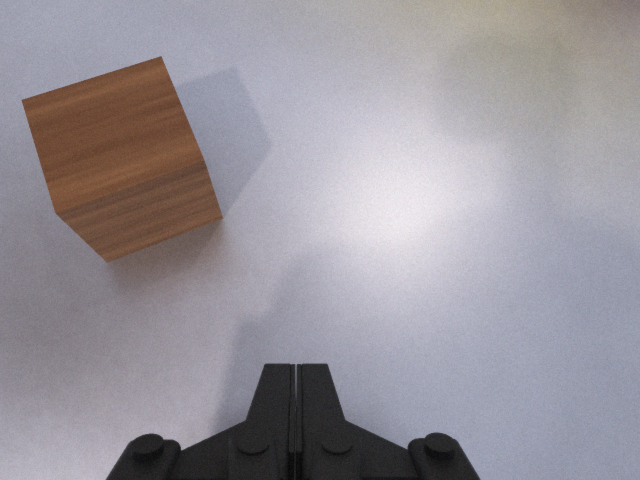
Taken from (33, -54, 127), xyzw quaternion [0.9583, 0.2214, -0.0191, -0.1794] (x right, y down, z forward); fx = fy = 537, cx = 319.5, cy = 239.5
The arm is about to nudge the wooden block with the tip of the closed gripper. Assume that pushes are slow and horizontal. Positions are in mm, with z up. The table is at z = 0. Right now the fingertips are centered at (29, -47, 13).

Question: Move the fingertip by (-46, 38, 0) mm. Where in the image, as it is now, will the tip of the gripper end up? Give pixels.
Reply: (194, 165)

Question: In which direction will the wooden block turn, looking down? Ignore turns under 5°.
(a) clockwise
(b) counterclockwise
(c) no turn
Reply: b

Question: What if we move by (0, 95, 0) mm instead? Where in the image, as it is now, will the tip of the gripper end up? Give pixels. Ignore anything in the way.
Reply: (457, 62)

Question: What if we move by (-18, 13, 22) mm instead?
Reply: (239, 277)

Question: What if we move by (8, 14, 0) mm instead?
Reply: (360, 356)
